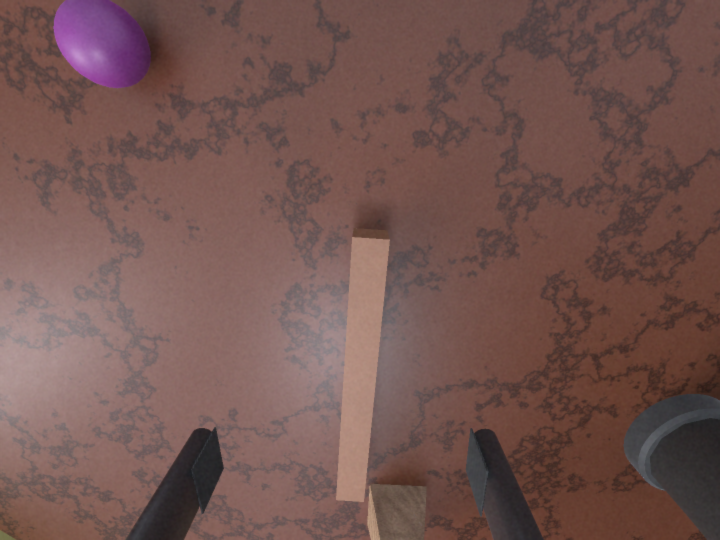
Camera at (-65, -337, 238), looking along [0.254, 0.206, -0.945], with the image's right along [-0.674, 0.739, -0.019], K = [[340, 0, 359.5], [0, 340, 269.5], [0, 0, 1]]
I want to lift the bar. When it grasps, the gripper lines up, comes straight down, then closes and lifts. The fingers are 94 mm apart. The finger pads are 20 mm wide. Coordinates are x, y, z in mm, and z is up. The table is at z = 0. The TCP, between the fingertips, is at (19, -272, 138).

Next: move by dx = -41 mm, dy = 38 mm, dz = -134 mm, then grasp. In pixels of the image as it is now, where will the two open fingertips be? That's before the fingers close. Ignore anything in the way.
(366, 297) and (493, 296)

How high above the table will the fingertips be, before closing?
4 mm

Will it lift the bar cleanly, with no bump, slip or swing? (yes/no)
no

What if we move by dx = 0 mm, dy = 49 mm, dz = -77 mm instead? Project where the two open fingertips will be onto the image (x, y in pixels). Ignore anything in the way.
(334, 389) and (486, 389)

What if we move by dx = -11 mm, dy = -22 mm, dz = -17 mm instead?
(206, 369) and (439, 369)
